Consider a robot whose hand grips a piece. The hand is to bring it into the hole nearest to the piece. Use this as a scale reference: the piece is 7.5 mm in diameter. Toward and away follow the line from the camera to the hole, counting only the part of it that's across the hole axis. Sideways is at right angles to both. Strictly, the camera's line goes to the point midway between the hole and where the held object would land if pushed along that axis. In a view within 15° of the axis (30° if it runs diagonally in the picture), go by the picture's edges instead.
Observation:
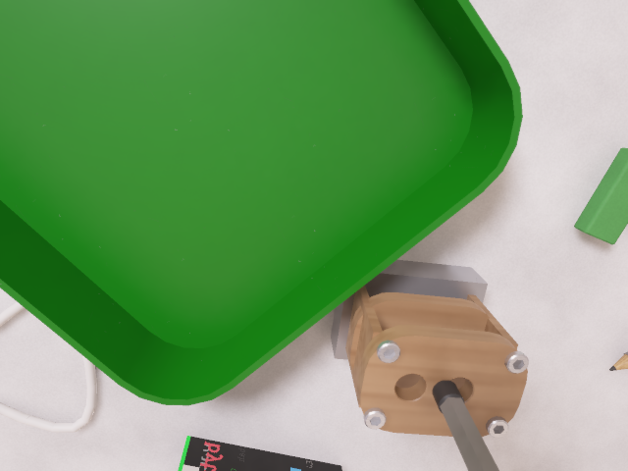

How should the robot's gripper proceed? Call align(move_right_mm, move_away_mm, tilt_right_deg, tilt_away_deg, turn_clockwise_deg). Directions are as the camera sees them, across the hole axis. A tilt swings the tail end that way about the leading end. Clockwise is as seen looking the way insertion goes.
align(3.4, 3.4, 1, 1, 0)

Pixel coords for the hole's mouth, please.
[457, 391]

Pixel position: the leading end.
[443, 388]

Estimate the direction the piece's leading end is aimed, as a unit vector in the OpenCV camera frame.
[-0.04, -0.30, 0.95]

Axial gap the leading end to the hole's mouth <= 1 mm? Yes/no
Yes

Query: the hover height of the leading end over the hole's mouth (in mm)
0.2 mm

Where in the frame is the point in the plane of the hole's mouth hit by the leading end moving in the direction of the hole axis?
[443, 388]

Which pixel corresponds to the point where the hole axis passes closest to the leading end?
[458, 392]
